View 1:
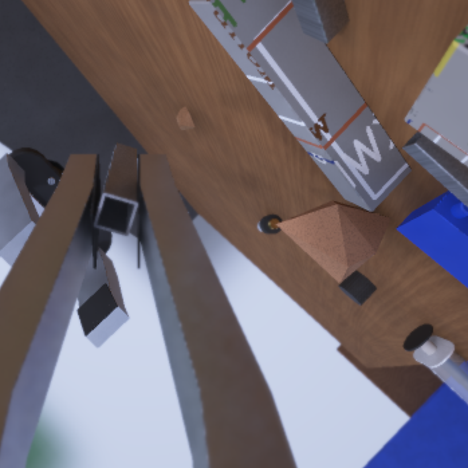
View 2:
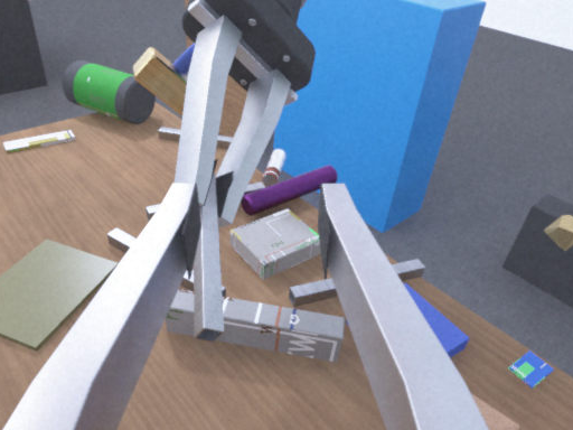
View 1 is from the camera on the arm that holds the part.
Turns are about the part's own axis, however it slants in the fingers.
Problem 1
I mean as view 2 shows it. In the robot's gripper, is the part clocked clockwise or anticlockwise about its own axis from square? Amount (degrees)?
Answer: 17° anticlockwise
